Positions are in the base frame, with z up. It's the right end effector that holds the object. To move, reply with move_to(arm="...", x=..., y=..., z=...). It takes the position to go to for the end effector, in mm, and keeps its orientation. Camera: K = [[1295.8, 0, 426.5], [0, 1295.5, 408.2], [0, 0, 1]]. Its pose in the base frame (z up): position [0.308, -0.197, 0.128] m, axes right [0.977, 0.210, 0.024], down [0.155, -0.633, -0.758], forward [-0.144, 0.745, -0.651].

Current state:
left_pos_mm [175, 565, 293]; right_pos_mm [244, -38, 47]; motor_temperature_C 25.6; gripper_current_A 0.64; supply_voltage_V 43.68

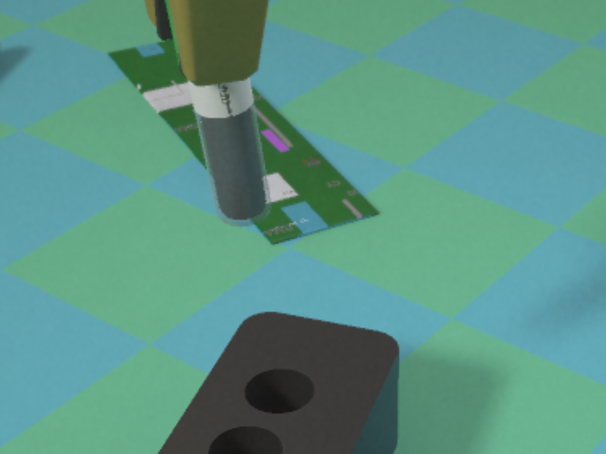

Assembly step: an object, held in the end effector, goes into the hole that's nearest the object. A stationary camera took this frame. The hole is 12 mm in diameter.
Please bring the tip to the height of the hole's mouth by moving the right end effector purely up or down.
move_to(arm="right", x=244, y=-38, z=11)
